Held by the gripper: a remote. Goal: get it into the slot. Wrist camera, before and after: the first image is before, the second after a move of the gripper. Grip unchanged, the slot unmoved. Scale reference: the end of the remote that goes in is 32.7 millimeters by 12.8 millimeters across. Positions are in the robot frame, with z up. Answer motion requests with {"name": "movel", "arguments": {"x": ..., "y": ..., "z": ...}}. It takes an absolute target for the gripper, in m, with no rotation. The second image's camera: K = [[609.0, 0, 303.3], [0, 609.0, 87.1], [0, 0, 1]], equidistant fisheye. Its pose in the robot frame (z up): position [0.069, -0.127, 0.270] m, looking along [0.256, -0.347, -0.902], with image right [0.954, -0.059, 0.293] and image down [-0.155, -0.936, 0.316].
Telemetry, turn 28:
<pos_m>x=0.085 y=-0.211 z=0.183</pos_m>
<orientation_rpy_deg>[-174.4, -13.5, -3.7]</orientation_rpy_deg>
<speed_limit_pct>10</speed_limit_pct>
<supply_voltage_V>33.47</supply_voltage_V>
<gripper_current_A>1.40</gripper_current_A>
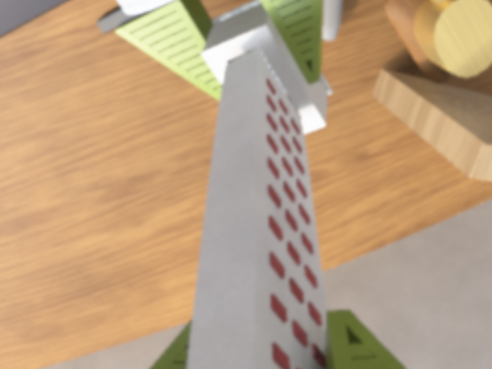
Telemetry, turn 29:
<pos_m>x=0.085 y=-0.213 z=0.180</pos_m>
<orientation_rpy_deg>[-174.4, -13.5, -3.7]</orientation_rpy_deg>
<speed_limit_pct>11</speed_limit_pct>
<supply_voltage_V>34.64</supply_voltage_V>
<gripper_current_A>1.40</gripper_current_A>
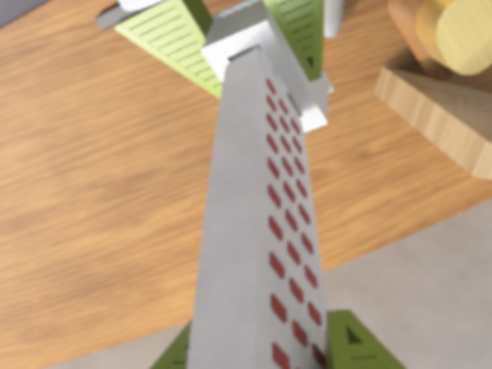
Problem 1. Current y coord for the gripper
-0.213 m

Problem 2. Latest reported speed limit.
11%

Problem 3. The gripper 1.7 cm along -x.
{"name": "movel", "arguments": {"x": 0.068, "y": -0.213, "z": 0.180}}
